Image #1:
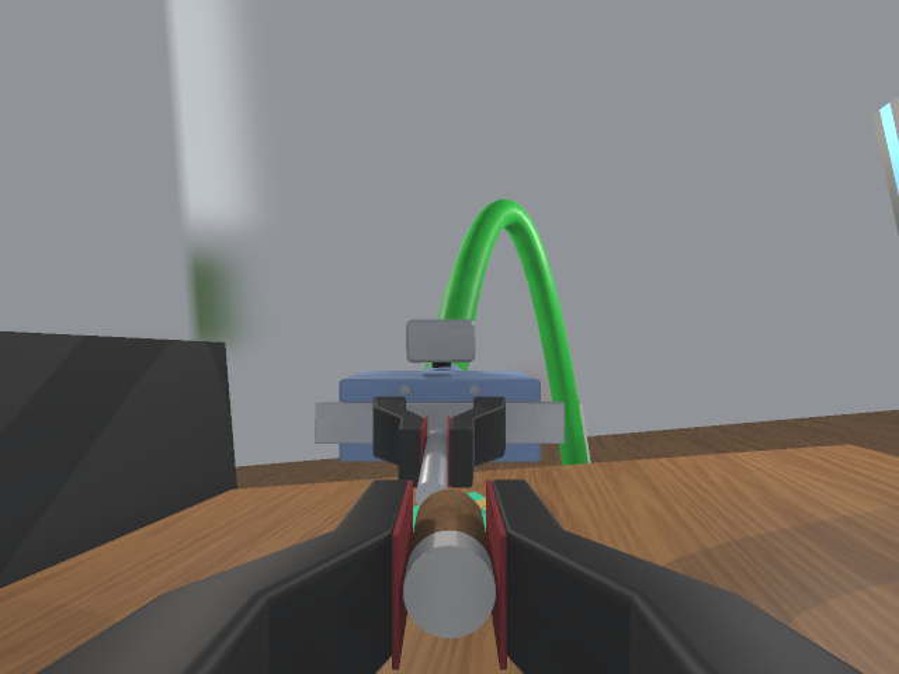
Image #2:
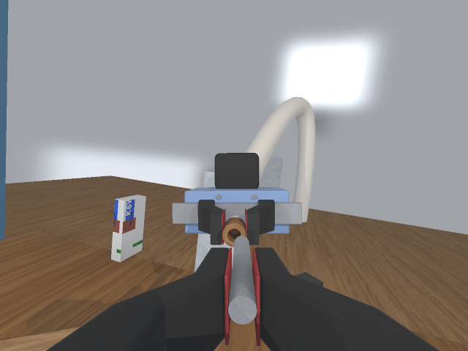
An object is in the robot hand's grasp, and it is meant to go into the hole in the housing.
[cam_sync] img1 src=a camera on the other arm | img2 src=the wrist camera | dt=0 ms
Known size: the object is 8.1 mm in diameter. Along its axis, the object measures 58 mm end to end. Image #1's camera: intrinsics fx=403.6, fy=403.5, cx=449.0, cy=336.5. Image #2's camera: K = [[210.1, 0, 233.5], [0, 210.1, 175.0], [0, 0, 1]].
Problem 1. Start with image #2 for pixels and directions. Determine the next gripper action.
Move the object 4.7 mm to the left. Then guide it straight in.
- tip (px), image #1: [431, 496]
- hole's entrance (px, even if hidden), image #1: [449, 522]
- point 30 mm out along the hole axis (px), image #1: [449, 475]
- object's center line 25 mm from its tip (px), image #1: [434, 465]
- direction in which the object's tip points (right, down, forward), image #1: [0.00, 0.00, -1.00]
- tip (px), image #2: [241, 243]
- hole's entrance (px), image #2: [234, 235]
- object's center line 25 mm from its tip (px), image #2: [241, 261]
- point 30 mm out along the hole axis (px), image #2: [232, 253]
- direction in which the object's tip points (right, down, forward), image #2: [0.03, -0.01, 1.00]
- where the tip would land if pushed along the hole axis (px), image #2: [241, 235]
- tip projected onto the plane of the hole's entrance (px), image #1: [428, 522]
